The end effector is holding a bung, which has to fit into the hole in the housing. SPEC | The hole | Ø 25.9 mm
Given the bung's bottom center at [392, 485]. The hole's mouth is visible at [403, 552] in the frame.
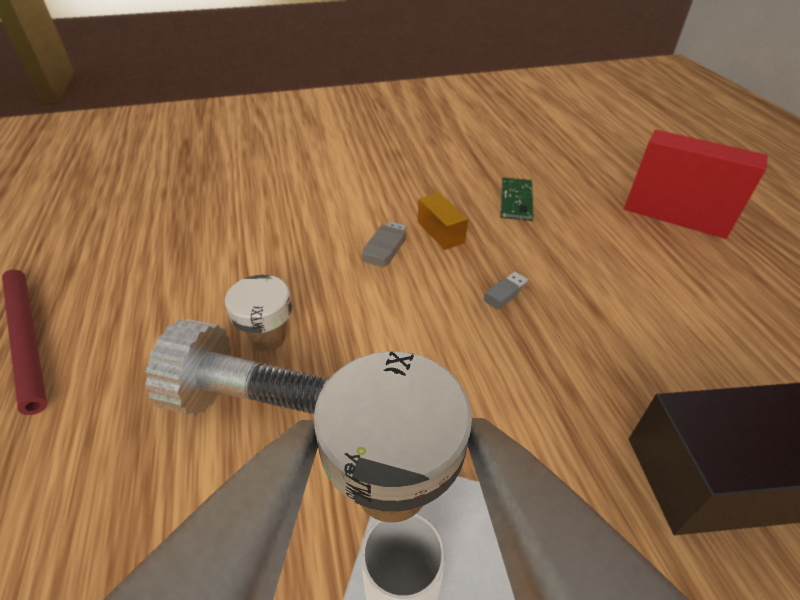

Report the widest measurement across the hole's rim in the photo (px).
81
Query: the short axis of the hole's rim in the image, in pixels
76
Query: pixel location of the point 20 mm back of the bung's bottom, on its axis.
[392, 448]
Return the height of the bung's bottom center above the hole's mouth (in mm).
44.4
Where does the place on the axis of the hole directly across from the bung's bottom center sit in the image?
[404, 493]
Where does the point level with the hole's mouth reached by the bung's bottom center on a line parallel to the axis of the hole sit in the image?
[392, 545]
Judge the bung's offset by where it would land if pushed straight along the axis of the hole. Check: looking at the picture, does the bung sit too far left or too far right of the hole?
Too far left
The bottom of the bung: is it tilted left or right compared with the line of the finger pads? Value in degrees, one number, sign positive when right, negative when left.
-1
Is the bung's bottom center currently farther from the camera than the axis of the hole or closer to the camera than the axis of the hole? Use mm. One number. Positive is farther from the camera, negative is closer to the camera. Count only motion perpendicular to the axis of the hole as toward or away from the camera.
2.4
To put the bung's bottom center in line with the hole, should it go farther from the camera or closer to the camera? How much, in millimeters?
2.4 mm closer
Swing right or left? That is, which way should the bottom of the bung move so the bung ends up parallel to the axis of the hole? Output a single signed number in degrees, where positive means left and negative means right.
-1
